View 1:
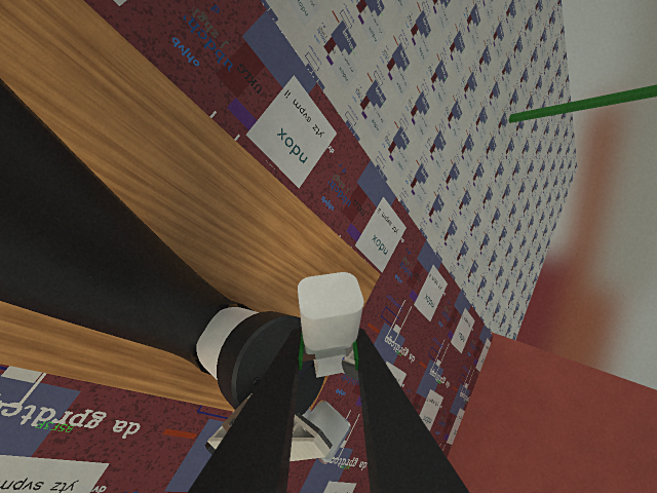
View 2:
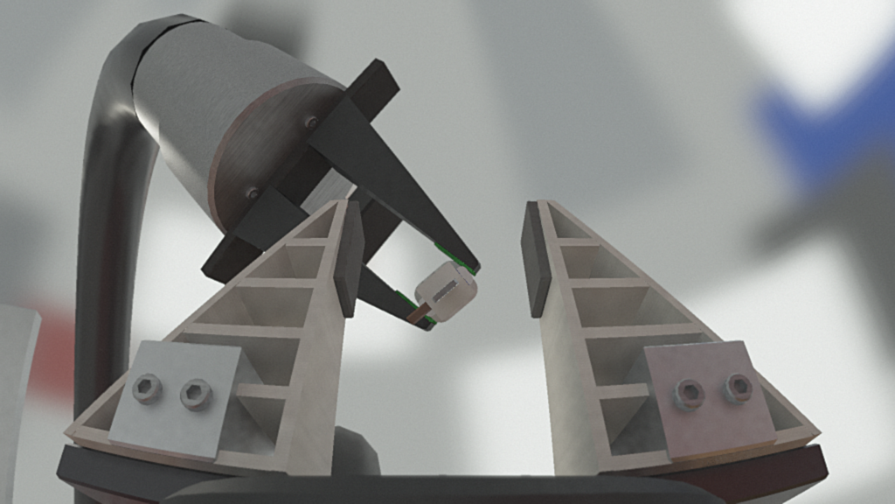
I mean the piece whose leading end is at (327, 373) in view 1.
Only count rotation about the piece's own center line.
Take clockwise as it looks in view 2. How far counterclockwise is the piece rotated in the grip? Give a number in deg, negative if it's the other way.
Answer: -11

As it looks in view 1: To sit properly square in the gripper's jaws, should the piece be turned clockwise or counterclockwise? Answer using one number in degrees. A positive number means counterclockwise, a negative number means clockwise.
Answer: -11

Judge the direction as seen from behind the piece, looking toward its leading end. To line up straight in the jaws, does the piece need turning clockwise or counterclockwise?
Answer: clockwise

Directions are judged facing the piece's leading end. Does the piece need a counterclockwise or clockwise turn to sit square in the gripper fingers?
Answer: counterclockwise
